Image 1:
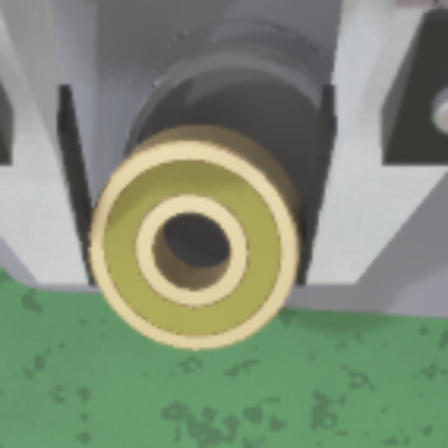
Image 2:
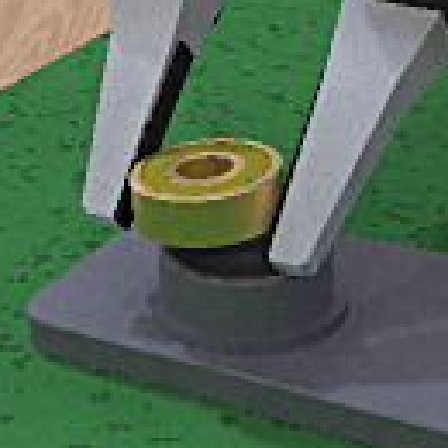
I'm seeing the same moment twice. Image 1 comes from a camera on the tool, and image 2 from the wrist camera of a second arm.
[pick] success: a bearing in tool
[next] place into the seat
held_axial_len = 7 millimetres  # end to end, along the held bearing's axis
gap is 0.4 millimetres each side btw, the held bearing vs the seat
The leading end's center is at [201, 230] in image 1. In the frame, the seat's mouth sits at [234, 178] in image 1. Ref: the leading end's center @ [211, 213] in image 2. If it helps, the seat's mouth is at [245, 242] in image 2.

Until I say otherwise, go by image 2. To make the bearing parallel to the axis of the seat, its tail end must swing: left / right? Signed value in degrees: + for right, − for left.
5.0

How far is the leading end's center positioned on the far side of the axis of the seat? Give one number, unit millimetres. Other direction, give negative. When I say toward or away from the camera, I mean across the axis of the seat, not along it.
-2.5

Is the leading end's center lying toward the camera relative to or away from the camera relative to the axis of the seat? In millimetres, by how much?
toward, 2.5 mm
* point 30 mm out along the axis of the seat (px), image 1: [220, 255]
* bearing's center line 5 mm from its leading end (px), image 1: [194, 245]
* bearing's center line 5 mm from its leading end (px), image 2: [207, 181]
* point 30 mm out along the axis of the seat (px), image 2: [240, 48]
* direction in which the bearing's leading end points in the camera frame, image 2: [0.14, 0.95, 0.29]
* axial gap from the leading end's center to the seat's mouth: 5.9 mm
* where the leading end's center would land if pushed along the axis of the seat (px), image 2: [212, 250]
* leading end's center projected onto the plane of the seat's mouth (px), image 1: [205, 216]
